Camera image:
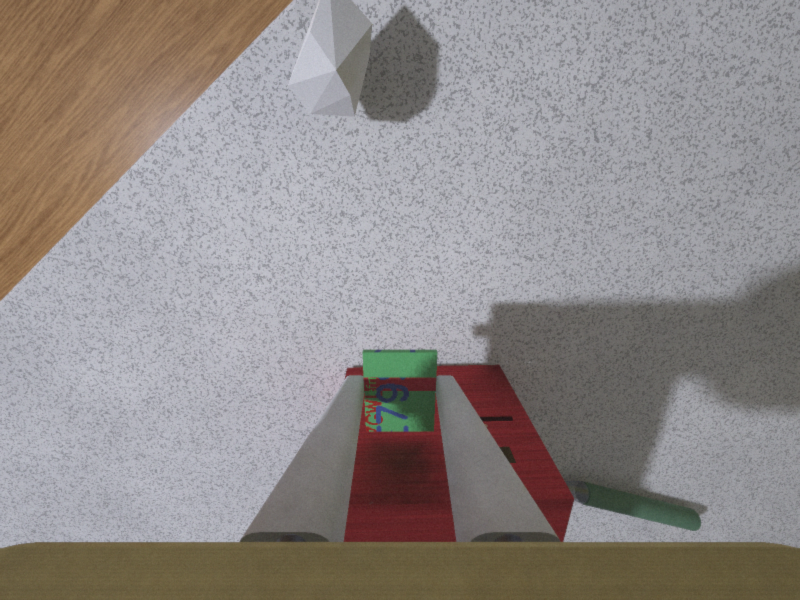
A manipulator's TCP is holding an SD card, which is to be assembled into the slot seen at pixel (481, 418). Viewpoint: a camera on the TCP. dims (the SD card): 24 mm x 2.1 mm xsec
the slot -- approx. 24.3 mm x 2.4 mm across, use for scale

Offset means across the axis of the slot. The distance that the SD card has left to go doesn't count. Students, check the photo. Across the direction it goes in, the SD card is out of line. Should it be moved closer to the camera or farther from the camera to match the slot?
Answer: Farther
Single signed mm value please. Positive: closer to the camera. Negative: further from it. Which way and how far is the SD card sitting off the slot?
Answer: 13.9
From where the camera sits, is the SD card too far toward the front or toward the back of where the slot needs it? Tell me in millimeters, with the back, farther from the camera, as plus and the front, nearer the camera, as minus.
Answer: -13.9 mm
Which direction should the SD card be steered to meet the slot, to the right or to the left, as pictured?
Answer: It should be steered to the right.
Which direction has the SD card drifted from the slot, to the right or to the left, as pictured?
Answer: It has drifted to the left.
